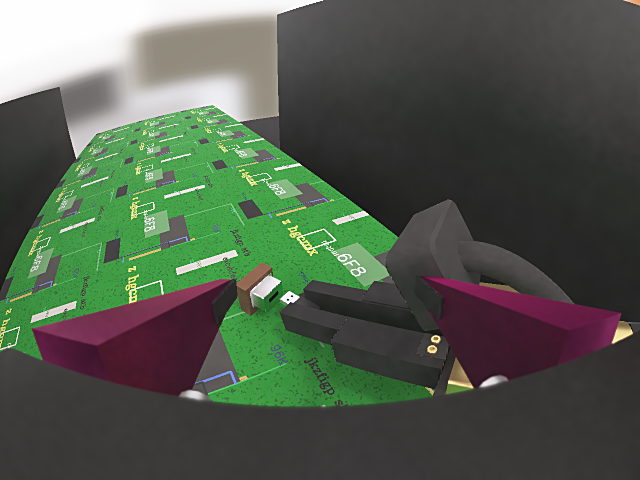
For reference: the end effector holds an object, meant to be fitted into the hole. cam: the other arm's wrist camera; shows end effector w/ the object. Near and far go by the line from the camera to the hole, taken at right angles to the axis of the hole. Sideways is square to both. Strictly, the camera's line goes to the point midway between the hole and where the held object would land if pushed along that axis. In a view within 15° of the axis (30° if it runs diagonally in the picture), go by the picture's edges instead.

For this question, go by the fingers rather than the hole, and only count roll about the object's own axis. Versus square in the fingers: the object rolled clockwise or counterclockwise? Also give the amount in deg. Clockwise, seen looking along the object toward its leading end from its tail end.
Can't tell exactly from this view: probably between 5° clockwise and 28° counterclockwise. I'd look again from closer, or from another side.

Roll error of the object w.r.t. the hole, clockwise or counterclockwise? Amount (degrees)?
Hard to tell from this view: probably between 20° clockwise and 13° counterclockwise. A closer look or another angle would help.

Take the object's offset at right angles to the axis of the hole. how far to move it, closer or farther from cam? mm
farther, 5.9 mm

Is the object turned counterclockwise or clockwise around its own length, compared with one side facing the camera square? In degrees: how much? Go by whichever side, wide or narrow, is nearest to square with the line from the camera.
Can't tell exactly from this view: somewhere between 57° clockwise and 24° clockwise. A closer look or another angle would help.

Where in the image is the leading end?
(284, 296)

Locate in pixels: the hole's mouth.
(273, 296)

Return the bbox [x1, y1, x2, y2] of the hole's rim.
[268, 290, 278, 303]

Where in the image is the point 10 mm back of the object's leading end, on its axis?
(294, 302)

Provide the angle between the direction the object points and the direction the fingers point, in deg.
19°

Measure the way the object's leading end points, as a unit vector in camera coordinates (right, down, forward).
[-0.82, -0.38, 0.43]

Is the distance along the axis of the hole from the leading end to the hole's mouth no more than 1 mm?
No

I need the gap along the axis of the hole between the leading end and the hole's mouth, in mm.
12.0 mm

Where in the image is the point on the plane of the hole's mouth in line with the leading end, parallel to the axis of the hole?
(273, 290)

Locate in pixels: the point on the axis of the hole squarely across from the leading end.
(284, 302)
